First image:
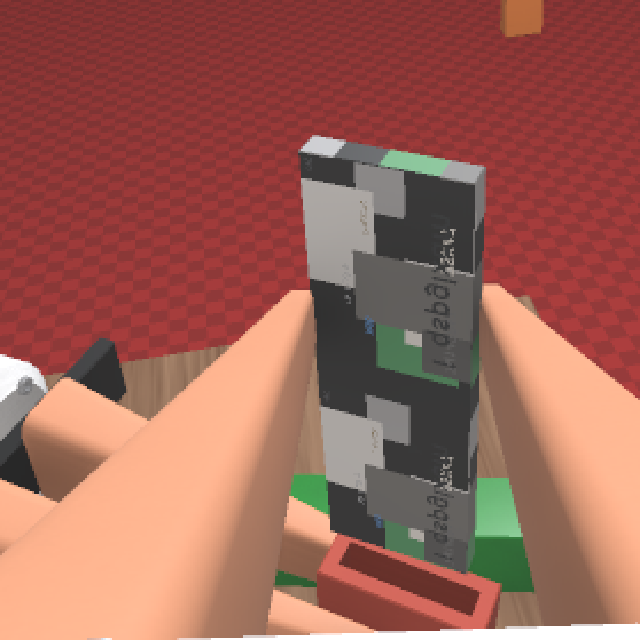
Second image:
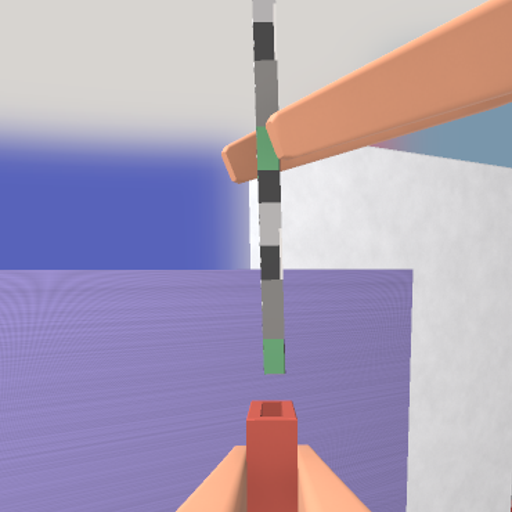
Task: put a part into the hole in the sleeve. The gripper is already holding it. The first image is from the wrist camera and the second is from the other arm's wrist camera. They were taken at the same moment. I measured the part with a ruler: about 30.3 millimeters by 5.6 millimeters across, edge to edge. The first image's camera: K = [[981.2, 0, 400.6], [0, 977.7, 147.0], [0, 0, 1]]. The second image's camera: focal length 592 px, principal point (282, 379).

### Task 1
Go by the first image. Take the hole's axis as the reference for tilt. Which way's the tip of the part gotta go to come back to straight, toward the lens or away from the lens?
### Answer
Away

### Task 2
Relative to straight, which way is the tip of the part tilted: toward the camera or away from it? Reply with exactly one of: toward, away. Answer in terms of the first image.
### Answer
toward

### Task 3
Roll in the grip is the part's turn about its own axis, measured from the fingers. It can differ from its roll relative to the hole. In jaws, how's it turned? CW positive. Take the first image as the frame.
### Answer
+23°

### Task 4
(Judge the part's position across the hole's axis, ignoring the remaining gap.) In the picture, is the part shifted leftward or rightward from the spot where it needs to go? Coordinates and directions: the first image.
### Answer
It's shifted leftward.

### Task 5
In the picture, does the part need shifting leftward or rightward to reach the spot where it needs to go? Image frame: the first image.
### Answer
It needs shifting rightward.

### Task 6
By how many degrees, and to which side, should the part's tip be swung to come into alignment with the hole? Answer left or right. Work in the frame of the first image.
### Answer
3 degrees, left

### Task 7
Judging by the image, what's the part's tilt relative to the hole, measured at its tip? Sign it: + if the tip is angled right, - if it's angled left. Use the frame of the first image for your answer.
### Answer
3°
